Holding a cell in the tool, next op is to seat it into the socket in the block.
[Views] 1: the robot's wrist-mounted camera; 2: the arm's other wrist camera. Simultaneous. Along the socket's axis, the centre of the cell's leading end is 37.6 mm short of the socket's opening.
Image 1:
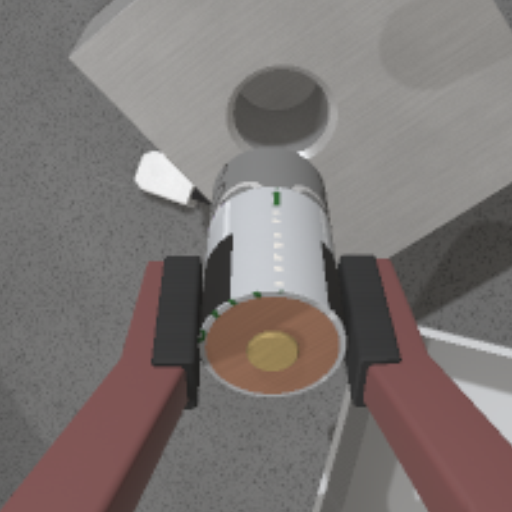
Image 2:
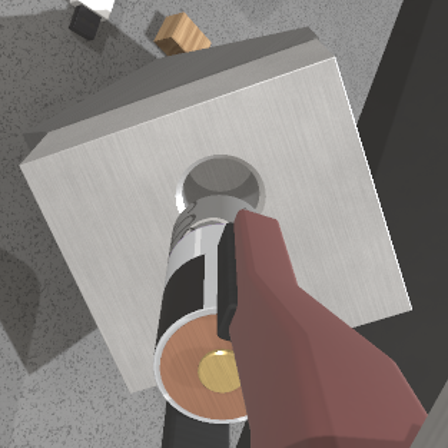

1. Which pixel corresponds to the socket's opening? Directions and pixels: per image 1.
(282, 116)
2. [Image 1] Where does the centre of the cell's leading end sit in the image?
(269, 196)
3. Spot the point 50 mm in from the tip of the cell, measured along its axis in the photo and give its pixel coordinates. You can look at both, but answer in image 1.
(272, 348)
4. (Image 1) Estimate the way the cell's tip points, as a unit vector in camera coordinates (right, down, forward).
[0.03, -0.60, 0.80]
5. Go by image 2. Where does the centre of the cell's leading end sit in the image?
(219, 238)
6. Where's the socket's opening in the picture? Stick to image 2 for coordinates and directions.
(220, 196)
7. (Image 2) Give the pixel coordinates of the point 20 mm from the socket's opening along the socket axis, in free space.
(221, 225)
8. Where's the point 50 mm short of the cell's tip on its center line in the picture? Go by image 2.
(222, 368)
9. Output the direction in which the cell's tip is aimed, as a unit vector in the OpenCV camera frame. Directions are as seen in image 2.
[0.00, -0.26, 0.97]
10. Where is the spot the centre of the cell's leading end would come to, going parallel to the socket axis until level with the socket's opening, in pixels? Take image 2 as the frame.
(219, 182)
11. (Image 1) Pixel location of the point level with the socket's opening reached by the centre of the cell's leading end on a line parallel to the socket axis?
(264, 124)
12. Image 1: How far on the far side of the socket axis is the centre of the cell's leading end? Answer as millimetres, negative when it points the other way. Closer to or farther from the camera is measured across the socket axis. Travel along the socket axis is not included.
1.8
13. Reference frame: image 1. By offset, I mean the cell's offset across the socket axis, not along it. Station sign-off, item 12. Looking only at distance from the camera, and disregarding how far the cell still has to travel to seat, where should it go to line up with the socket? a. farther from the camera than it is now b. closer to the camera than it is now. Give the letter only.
b
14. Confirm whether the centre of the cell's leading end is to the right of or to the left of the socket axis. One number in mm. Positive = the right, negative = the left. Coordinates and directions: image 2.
-0.5
